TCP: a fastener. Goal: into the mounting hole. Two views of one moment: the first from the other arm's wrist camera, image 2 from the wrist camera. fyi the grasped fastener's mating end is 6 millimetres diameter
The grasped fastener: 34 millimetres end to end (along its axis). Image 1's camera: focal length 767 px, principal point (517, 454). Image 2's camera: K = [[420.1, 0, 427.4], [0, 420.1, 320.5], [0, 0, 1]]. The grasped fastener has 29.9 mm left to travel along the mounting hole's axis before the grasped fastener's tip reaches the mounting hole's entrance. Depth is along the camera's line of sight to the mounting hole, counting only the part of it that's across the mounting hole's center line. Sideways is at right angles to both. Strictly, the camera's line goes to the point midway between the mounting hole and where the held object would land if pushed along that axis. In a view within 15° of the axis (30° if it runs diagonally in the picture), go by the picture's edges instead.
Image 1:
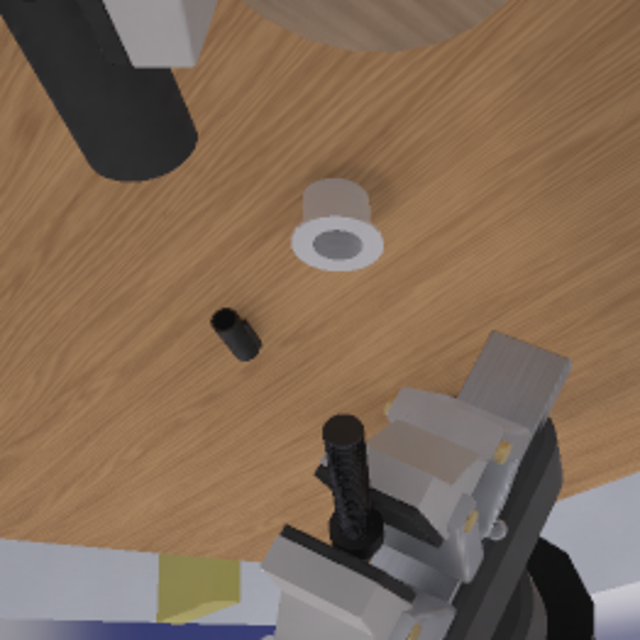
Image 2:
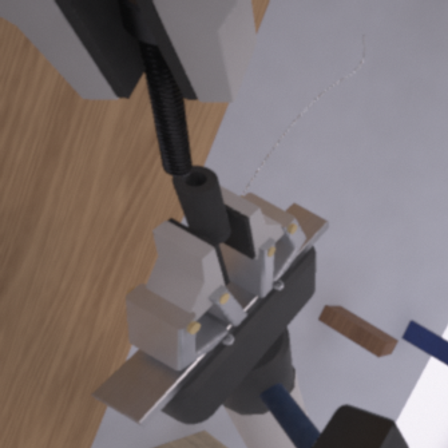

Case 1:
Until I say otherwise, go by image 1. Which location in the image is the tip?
(343, 429)

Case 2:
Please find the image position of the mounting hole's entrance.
(143, 146)

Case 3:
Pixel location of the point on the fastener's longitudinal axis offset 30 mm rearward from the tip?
(356, 528)

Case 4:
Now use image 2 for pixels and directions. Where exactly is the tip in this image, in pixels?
(178, 169)

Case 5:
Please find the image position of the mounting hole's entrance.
(195, 178)

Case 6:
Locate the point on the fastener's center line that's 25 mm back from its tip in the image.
(159, 52)

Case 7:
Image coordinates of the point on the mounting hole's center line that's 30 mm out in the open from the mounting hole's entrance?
(167, 85)

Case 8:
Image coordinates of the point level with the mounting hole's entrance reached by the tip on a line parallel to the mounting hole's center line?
(206, 253)

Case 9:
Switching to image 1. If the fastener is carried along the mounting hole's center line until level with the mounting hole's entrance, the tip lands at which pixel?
(287, 281)

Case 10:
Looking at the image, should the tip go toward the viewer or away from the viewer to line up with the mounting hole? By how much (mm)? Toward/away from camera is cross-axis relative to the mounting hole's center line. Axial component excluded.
Away, 28 mm

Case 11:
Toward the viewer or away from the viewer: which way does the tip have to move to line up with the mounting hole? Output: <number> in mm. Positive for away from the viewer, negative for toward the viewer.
+28

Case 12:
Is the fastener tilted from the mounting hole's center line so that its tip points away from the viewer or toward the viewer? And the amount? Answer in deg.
0°

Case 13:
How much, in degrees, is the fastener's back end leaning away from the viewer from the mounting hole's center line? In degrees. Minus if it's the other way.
0

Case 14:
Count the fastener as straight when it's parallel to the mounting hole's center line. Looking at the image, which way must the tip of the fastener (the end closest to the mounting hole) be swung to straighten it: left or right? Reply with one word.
left

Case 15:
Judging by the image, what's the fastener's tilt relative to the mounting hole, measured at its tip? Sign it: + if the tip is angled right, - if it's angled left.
7°

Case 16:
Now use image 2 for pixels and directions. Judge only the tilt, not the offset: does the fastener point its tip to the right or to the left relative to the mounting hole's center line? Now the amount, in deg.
Left, 7°

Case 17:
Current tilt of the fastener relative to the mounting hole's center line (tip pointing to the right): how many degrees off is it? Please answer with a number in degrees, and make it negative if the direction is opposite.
-7
